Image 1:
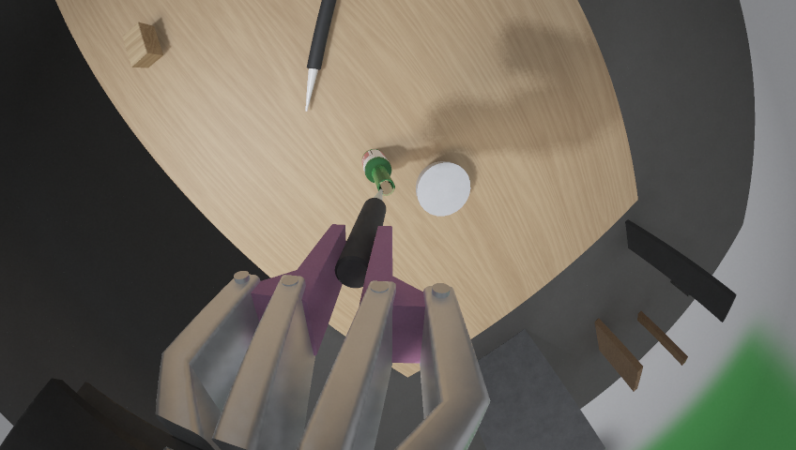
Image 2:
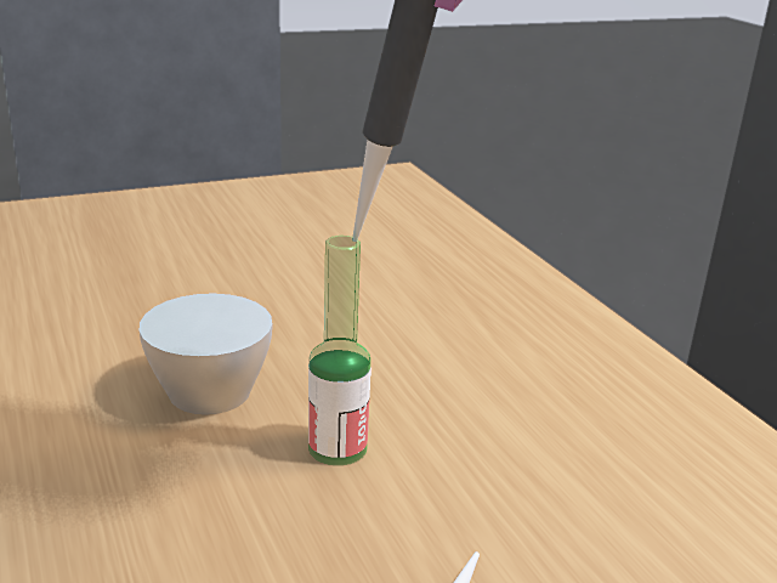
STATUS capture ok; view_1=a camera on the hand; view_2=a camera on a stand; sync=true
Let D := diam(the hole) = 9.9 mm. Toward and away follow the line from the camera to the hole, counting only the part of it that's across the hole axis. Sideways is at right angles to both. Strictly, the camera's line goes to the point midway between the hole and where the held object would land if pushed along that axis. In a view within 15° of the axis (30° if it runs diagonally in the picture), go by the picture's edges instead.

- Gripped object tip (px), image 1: (381, 190)
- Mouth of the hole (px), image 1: (386, 187)
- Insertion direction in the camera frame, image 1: [-0.19, -0.42, 0.89]
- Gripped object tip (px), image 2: (354, 240)
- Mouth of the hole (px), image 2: (342, 241)
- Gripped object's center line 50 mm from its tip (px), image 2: (389, 108)
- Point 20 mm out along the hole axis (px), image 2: (344, 187)
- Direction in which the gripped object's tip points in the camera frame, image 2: [-0.24, 0.81, 0.53]
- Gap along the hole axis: 0.4 mm
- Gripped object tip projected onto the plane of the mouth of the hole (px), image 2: (354, 241)
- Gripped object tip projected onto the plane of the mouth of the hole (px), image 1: (380, 190)

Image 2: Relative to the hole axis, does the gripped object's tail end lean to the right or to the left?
Right

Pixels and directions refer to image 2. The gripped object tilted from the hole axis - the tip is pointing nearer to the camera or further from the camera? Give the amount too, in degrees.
Further, 6.5 degrees

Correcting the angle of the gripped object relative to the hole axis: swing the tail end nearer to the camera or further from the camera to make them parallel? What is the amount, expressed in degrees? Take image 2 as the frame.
Further, 6.5 degrees

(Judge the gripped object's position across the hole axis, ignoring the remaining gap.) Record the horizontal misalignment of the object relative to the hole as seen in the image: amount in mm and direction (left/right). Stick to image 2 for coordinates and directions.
4.1 mm right

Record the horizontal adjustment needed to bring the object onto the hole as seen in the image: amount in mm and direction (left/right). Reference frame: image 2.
4.1 mm left

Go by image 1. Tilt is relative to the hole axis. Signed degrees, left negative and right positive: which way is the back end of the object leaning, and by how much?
-10.2°

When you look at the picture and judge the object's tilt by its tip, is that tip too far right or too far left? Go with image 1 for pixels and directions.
The tip is too far right.
